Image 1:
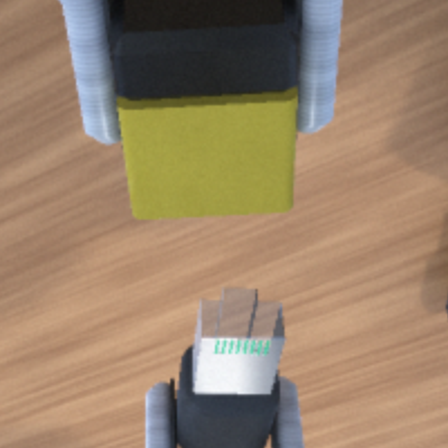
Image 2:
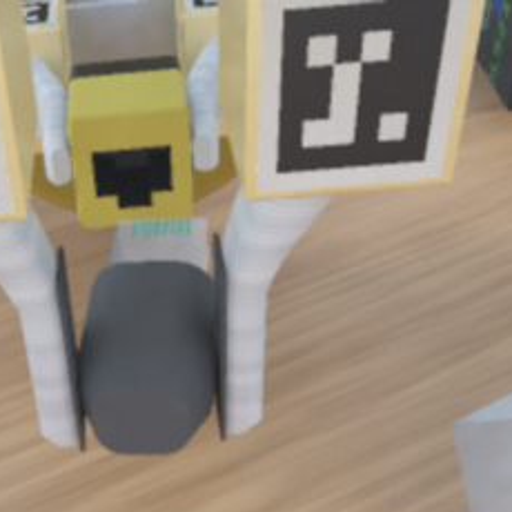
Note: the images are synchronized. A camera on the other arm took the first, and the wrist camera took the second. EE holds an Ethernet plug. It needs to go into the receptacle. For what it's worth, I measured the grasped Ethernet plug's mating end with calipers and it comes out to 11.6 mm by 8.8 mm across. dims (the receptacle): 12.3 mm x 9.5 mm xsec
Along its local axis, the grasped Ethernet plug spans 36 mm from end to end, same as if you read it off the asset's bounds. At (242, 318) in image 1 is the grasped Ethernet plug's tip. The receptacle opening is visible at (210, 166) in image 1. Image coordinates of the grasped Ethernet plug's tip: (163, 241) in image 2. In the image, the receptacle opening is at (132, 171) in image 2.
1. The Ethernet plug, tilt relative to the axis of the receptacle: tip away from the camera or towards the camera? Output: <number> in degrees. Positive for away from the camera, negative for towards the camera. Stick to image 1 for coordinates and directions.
-3

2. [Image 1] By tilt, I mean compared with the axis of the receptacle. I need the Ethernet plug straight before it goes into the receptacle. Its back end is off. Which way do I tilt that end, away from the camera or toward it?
Toward the camera.

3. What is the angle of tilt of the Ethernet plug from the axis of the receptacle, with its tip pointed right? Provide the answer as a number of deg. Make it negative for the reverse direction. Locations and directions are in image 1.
7

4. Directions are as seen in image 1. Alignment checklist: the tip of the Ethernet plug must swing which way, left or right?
left

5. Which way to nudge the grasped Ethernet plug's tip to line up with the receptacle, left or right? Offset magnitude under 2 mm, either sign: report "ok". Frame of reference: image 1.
Left

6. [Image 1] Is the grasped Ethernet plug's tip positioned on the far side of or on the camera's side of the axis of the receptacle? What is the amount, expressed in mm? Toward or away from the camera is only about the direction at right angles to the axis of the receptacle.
2.1 mm to the camera's side

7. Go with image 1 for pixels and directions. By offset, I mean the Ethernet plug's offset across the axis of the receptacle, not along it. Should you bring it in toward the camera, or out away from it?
Out away from it

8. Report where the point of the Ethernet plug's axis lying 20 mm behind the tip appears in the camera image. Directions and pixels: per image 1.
(227, 392)

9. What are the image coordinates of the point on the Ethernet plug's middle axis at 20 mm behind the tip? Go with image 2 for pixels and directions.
(152, 333)

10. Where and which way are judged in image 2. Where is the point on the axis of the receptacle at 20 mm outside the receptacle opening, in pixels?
(137, 234)

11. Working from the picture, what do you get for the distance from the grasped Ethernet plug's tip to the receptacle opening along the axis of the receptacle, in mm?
26.6

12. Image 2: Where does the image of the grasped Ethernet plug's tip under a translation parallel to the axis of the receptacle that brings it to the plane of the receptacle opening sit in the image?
(154, 156)

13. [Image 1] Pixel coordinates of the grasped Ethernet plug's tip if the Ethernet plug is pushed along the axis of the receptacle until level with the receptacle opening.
(240, 177)
